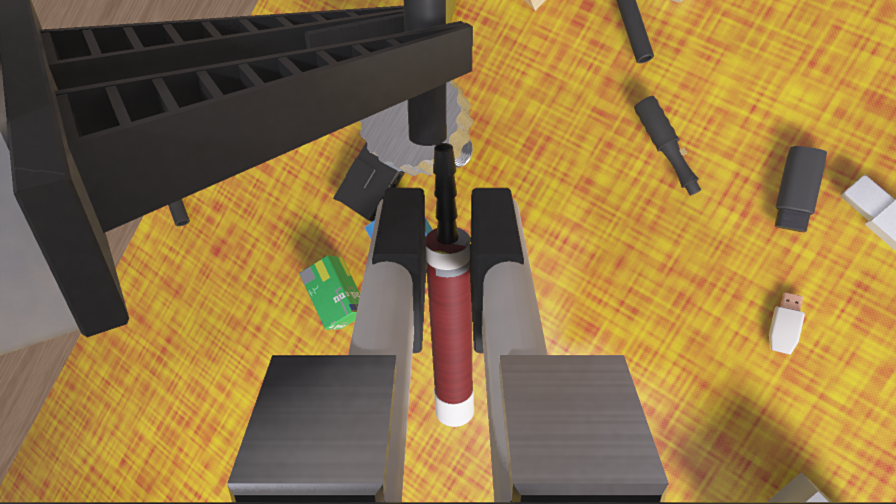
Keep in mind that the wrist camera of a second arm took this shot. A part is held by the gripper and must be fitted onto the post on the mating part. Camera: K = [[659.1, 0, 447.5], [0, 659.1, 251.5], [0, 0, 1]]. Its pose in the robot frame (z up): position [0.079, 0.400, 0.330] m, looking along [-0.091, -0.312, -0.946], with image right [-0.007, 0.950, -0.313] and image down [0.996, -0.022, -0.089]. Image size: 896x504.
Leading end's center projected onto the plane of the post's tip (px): [428, 145]
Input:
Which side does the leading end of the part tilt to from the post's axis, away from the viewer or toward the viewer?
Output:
Toward
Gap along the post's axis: 0.002 m
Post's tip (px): [443, 147]
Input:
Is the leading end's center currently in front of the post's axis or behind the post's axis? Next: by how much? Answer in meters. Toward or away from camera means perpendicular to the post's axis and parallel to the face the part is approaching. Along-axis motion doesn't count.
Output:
0.002 m behind
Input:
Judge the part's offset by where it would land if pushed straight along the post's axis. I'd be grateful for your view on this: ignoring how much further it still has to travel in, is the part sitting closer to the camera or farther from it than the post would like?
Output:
farther
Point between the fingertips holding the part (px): [451, 36]
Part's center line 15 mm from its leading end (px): [426, 75]
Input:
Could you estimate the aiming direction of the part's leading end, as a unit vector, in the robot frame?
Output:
[0.78, -0.18, -0.59]
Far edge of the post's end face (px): [443, 143]
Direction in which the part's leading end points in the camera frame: [0.00, 0.84, 0.55]
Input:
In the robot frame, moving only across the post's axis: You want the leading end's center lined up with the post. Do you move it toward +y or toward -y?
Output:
+y
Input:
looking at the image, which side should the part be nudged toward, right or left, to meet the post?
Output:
right
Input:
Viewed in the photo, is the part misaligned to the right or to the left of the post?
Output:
Left
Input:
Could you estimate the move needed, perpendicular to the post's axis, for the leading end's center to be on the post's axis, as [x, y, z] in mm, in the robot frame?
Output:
[0.8, 3.8, -0.1]
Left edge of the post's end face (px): [434, 148]
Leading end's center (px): [427, 138]
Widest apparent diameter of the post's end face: 19 px
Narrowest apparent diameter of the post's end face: 9 px
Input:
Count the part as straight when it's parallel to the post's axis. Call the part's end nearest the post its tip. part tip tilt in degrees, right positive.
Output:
-1.8
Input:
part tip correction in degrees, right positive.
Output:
1.8
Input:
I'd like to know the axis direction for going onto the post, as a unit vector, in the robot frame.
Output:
[0.73, -0.18, -0.66]
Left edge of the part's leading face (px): [408, 139]
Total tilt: 5.1°
